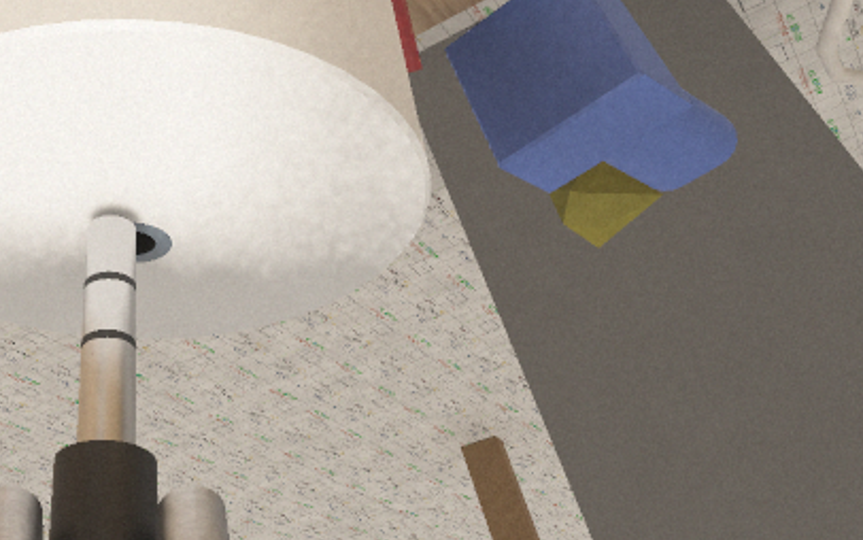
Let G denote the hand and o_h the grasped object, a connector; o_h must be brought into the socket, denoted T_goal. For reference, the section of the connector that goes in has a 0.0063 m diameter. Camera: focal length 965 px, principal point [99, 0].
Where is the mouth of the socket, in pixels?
[131, 243]
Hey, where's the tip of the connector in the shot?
[111, 223]
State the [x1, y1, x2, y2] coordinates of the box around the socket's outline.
[107, 230, 155, 254]
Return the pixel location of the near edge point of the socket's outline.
[132, 230]
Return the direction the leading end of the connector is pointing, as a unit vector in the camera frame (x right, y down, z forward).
[0.03, -0.67, 0.74]
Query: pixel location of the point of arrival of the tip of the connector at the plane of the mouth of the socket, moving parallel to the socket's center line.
[112, 213]
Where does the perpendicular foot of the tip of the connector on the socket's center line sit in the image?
[131, 253]
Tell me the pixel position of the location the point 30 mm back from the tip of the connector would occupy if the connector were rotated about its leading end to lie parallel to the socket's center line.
[102, 471]
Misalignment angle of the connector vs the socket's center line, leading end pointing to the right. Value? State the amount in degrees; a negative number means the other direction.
-0.5
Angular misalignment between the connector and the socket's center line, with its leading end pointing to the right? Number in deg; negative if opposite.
-0.5
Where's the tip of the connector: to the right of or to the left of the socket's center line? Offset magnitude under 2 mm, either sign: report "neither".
Left
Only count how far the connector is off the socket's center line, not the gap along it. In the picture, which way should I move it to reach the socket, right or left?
right
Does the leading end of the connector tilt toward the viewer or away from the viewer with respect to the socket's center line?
Away
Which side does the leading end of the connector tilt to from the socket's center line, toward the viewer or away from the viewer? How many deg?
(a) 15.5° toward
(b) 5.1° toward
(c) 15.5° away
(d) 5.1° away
d
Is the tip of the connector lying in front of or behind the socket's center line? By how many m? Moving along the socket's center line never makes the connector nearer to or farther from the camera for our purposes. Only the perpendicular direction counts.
In front, 0.0077 m
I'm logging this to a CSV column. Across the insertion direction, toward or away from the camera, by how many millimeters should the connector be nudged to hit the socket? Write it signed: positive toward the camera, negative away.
-7.7
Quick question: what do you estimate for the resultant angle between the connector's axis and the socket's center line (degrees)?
5.2°
